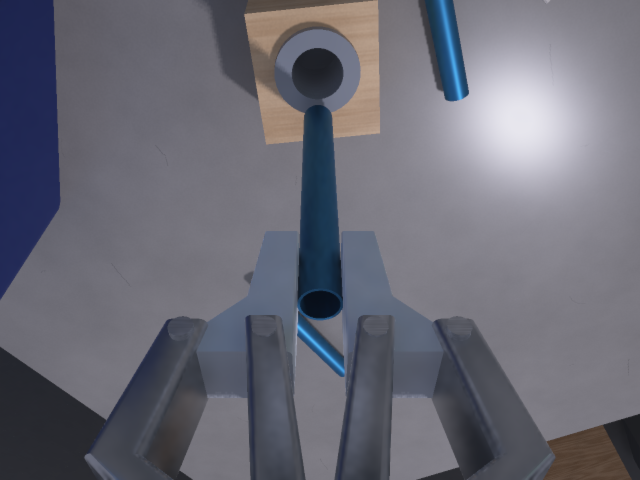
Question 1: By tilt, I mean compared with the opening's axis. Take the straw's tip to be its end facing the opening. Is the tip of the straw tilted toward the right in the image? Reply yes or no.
yes

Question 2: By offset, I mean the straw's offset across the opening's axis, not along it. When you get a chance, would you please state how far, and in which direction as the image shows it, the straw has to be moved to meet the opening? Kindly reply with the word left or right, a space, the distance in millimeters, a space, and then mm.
right 1.3 mm

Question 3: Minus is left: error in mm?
-1.3 mm

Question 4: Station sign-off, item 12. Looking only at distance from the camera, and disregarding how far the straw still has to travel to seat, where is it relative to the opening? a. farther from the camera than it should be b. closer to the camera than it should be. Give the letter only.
a

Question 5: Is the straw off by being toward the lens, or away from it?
Away from the lens, 14.0 mm.

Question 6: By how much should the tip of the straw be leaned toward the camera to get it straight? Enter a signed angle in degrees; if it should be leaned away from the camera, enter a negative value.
-2°

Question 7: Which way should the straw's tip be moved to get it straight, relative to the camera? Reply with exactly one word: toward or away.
away
